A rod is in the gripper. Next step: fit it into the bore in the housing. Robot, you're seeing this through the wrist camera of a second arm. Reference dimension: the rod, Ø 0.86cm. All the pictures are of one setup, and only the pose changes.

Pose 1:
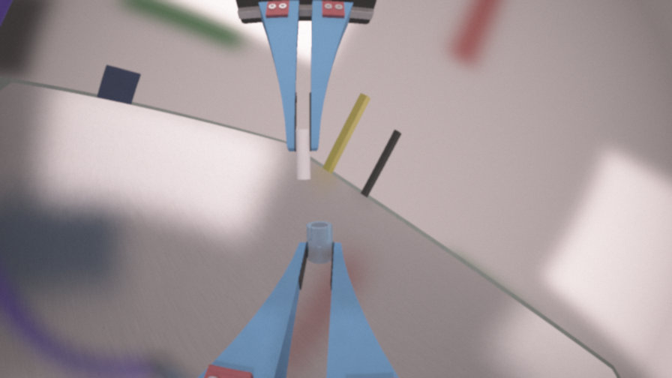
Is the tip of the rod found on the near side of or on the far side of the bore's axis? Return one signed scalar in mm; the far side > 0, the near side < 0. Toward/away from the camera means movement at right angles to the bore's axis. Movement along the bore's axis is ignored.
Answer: 3.9
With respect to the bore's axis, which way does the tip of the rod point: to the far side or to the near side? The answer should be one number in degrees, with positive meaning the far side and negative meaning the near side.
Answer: 0
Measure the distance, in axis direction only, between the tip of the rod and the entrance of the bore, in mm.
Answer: 29.4

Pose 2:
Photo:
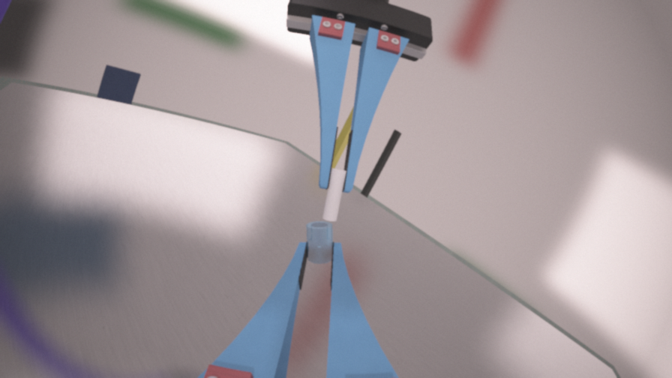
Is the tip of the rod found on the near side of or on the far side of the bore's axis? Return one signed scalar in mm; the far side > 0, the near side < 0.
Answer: -5.5
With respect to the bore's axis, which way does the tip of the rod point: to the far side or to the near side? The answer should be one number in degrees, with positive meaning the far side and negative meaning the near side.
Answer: -1
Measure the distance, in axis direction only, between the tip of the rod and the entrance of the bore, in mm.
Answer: 5.3

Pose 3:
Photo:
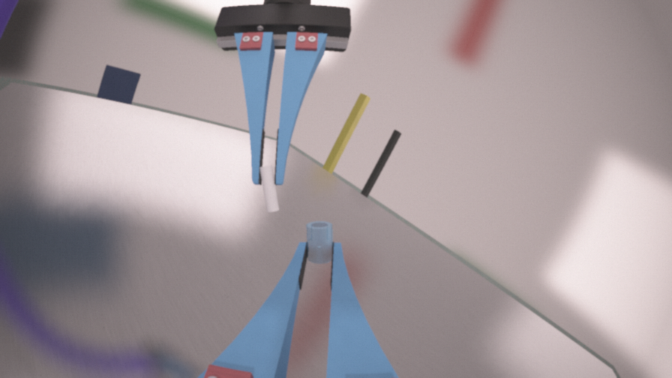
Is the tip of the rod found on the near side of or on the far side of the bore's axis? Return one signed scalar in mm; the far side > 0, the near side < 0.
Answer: 17.1
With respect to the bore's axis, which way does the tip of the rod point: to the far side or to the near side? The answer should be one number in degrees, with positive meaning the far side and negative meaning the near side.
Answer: -3
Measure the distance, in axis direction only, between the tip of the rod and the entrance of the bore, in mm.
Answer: 6.4

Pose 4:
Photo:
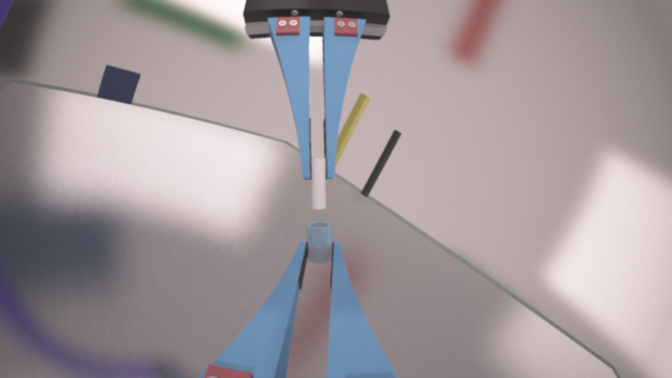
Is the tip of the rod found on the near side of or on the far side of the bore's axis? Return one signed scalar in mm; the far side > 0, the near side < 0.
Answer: 0.0
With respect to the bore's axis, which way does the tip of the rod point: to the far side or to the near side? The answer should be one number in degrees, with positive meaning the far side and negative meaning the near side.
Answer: 0
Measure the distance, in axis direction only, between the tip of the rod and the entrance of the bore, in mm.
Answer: 11.4

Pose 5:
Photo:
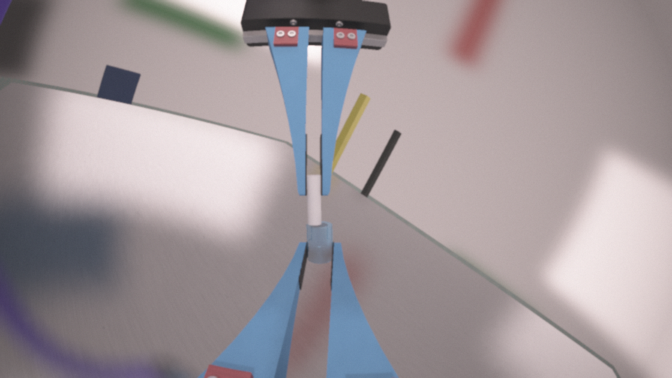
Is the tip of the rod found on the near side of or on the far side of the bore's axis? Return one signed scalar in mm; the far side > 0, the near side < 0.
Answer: -0.5
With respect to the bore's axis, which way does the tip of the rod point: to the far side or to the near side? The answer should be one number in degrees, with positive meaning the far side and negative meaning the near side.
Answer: -2
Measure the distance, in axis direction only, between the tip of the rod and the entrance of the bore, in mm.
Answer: 1.0

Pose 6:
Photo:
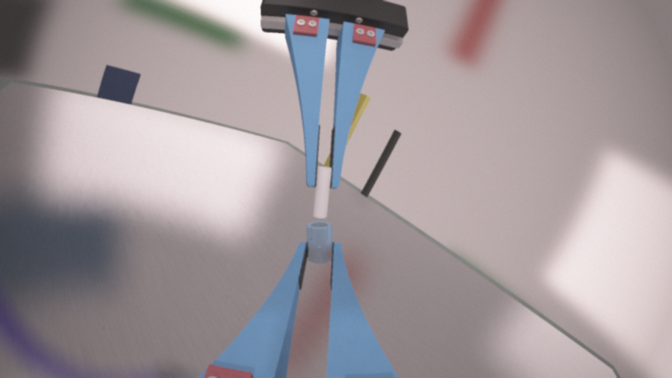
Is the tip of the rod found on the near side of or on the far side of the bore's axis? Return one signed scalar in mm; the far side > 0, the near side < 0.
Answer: -1.3
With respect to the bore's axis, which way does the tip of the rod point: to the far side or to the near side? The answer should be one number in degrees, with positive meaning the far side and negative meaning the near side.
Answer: 1
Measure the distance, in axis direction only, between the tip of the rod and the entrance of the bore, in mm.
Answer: 6.2

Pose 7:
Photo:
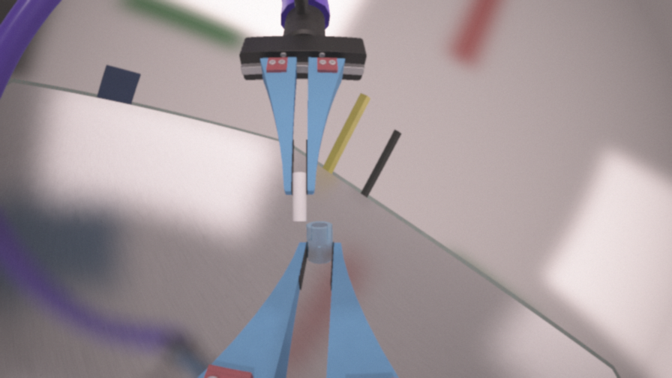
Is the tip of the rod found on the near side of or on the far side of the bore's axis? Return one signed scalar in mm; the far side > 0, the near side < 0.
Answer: -0.2
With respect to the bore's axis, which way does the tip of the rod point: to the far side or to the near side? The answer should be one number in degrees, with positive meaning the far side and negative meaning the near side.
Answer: -16
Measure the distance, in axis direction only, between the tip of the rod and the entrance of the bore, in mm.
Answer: 2.8

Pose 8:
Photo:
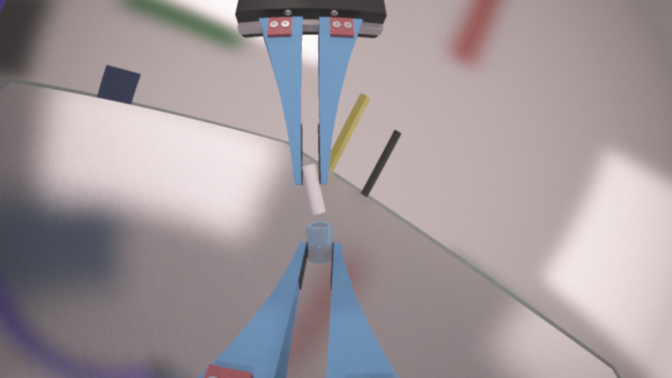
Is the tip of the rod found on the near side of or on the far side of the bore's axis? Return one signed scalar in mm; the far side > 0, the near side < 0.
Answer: 1.6
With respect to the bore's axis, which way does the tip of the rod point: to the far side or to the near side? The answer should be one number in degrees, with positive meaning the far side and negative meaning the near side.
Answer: -3
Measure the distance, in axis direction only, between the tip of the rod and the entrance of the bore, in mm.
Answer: 7.8
